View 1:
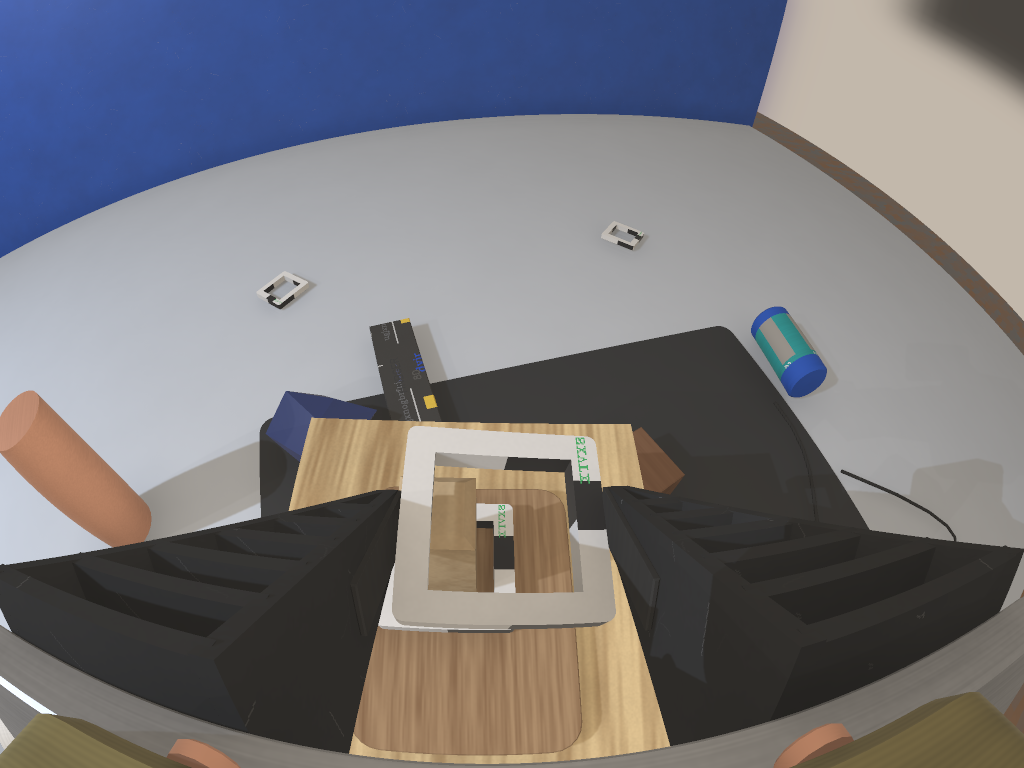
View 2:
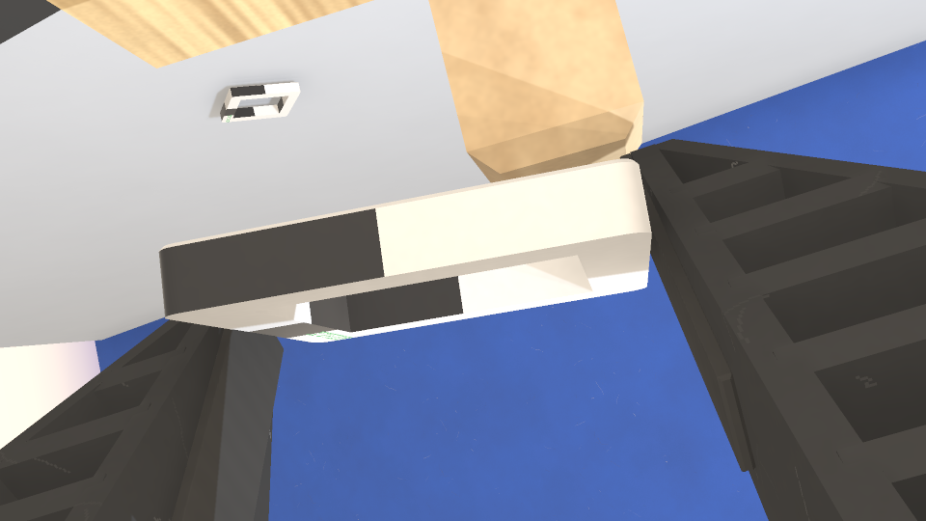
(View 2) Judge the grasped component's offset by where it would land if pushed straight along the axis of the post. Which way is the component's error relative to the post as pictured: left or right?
Left

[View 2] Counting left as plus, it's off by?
12 mm

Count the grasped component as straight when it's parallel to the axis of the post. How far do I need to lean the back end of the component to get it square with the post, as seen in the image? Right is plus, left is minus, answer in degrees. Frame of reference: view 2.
5°

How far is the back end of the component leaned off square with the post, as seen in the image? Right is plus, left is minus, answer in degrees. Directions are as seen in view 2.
-5°

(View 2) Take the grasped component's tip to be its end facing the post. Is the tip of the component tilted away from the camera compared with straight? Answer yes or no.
yes

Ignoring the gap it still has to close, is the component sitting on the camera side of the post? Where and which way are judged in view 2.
Yes

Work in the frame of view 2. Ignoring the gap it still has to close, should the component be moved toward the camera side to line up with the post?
No
